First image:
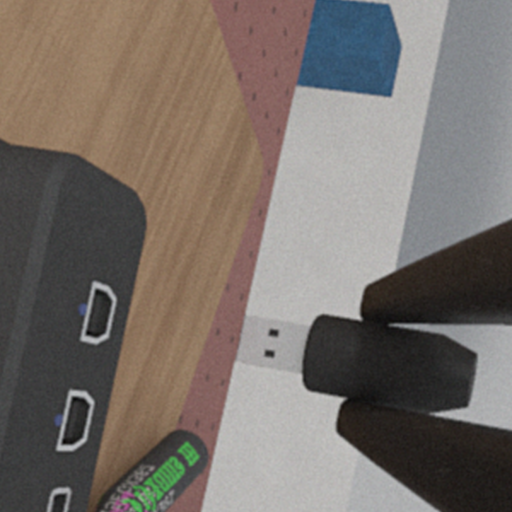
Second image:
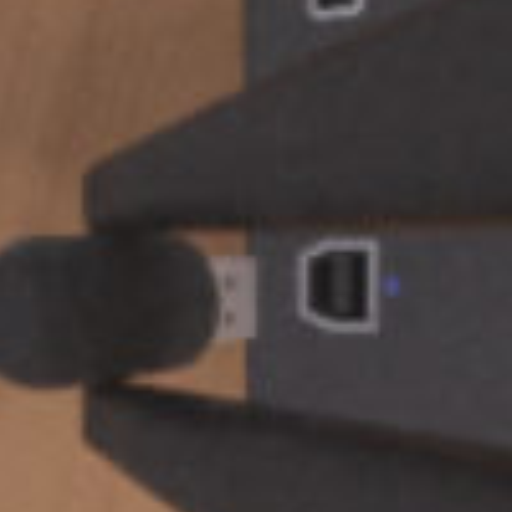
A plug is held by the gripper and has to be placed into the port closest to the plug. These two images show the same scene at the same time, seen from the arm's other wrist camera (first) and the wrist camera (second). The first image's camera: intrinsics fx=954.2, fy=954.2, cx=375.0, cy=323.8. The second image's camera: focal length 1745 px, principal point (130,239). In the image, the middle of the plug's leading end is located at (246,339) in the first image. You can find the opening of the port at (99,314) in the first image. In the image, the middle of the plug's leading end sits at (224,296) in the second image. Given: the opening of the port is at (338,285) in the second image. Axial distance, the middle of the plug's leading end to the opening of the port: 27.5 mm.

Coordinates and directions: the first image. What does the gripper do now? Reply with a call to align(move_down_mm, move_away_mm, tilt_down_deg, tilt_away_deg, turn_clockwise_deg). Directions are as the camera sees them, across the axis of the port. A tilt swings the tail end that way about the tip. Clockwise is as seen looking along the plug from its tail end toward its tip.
align(0.1, 0.1, 0, 0, 0)
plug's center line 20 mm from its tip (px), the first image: (358,360)
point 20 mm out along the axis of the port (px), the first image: (205,333)
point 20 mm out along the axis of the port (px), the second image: (257,292)
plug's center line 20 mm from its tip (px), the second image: (119,306)
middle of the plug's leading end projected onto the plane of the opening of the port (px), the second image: (339,286)
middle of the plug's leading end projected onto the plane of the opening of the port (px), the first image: (99,313)
